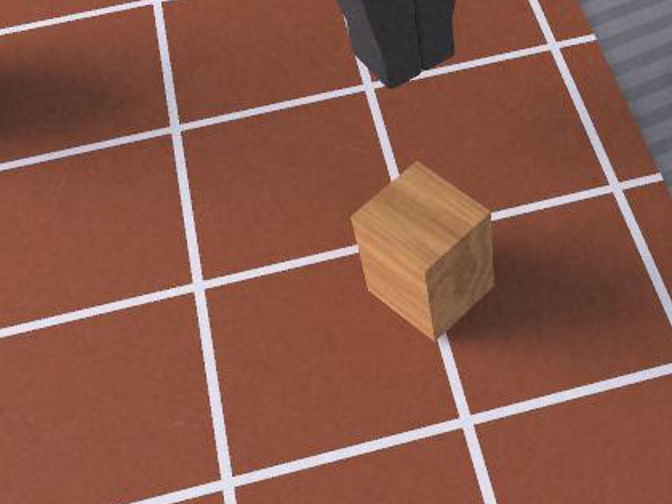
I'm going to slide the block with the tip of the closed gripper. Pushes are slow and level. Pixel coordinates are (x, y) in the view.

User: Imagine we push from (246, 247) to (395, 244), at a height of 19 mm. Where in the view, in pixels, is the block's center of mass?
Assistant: (426, 253)

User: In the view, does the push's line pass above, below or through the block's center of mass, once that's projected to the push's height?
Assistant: Through it

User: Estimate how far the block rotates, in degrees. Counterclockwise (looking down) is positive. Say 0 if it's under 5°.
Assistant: 0
